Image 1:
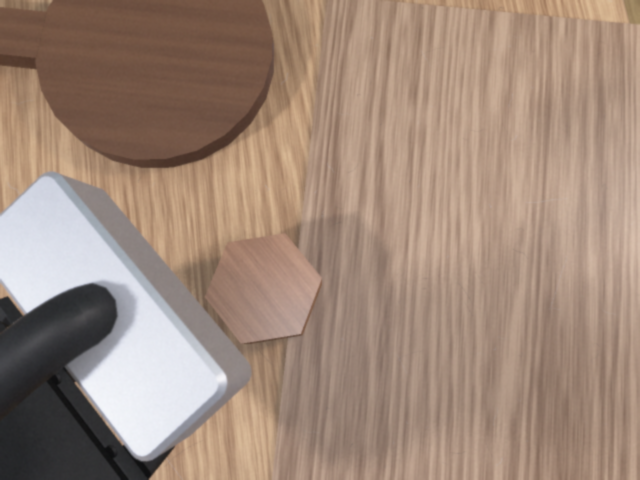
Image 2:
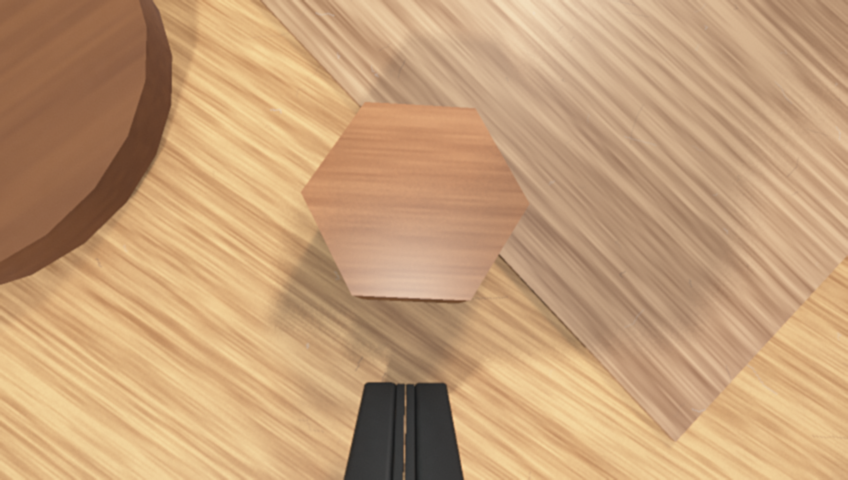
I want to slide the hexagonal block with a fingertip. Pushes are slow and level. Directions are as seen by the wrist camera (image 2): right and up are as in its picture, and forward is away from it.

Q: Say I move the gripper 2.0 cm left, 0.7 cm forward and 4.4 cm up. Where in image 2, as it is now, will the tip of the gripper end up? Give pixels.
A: (330, 234)

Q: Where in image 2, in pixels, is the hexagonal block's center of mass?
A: (415, 211)

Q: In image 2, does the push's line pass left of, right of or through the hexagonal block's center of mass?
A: Left of it

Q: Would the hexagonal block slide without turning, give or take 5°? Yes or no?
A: No
